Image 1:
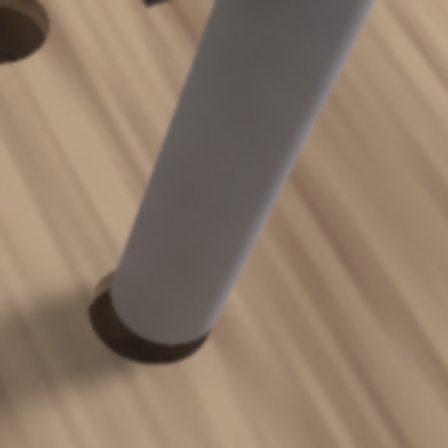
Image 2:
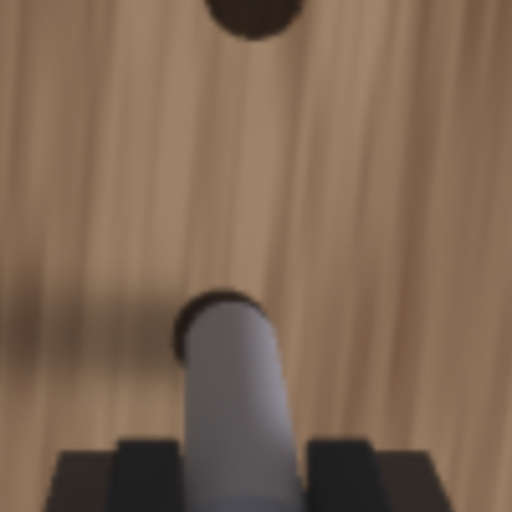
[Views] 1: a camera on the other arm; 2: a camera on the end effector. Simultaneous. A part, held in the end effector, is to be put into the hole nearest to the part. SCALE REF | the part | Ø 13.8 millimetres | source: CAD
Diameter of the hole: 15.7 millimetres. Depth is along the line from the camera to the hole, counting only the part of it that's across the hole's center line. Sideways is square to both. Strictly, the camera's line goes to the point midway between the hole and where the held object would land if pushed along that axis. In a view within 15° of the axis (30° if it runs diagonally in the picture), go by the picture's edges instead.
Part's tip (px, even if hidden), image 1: [162, 303]
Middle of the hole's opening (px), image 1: [149, 313]
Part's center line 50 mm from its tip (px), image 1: [264, 65]
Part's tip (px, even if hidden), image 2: [230, 342]
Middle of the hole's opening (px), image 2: [222, 338]
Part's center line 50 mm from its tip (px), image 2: [238, 439]
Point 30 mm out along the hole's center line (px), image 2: [226, 374]
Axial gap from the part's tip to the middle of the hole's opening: 1.8 mm
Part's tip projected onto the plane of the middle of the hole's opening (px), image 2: [230, 340]
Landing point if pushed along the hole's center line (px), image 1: [160, 311]
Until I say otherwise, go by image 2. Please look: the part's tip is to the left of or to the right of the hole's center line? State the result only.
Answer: Right
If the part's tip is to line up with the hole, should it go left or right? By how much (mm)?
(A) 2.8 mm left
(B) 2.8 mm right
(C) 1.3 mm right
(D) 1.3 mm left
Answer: D
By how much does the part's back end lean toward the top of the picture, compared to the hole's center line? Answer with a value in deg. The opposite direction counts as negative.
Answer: -4
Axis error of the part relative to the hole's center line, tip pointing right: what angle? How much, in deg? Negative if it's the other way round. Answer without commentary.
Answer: 0
